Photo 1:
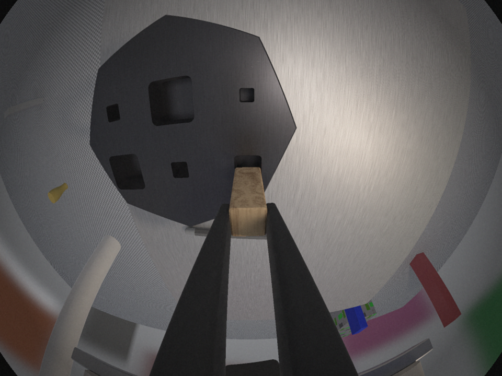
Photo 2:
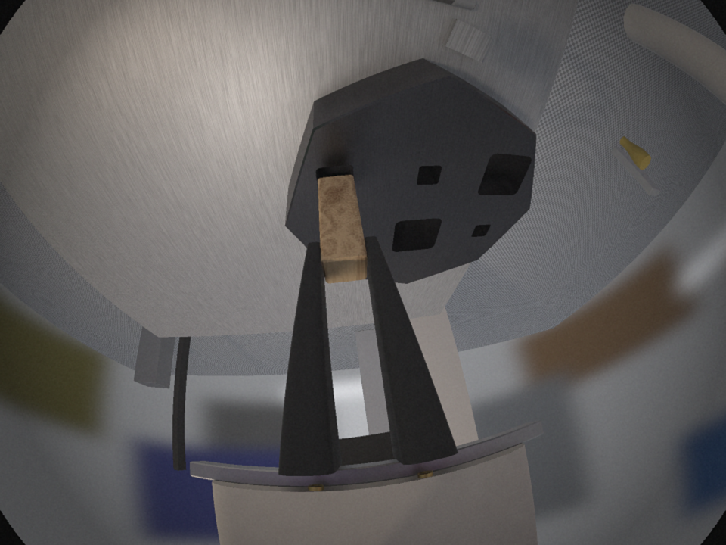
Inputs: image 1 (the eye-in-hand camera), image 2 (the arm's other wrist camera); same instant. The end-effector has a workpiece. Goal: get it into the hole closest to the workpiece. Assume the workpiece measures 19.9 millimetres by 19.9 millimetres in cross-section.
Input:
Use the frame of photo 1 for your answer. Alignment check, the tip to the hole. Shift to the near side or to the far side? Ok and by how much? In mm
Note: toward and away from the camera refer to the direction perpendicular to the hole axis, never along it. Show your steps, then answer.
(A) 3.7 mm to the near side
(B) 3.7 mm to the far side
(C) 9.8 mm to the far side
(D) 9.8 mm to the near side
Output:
Photo 1: tip at (247, 178), hole at (248, 168)
Photo 2: tip at (336, 188), hole at (335, 181)
Let g be the gap along the axis, d the offset away from photo 1's camera, and s the offset to the right in photo 1
s ≈ -0.1 mm
In photo 1 it looks 8.3 mm out along the axis: 0.4 g + 0.91 d = 8.3
In photo 2 it looks 4.4 mm out along the axis: 0.6 g - 0.8 d - 0.02 s = 4.4
Solving: g = 12.3 mm, d = 3.7 mm
Final answer: A
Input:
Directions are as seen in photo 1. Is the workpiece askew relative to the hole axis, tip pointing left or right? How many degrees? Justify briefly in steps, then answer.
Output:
Tip at (247, 178)
50 mm back along its center line: (248, 215)
If it were straight, that would be at (248, 217)
The difference has a component of 0.2 px right
At about 1.74 px/mm, that's 0.2 / 1.74 = 0.1 mm
Its back end leans asin(0.1 / 50) = 0° that way
Final answer: 0°
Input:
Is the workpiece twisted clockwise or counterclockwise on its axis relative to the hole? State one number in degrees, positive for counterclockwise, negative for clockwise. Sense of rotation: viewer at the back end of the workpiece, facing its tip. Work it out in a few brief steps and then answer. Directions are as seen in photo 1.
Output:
Across its tip, its midline runs from (236, 178) to (259, 178)
Matched to the hole, that would run from (236, 178) to (259, 178)
So it's rolled about 0°
Final answer: 0
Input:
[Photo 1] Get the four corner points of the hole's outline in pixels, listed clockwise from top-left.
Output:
(234, 156), (261, 155), (261, 179), (235, 180)
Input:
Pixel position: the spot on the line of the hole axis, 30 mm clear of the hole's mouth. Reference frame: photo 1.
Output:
(248, 185)
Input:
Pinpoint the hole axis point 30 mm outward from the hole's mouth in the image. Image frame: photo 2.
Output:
(339, 213)
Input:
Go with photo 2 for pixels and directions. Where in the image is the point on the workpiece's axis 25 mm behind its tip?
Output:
(339, 219)
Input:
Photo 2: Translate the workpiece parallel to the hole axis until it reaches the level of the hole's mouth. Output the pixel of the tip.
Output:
(335, 176)
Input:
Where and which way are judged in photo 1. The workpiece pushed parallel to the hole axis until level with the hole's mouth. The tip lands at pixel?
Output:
(247, 172)
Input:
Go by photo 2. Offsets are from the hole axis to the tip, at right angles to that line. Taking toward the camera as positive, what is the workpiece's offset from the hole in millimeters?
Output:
3.7 mm
